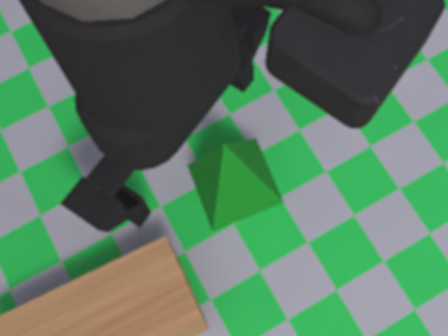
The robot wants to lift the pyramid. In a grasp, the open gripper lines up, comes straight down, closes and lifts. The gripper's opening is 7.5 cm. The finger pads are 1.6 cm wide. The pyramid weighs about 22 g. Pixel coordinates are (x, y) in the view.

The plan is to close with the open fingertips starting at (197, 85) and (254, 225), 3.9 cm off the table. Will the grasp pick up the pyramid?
Yes
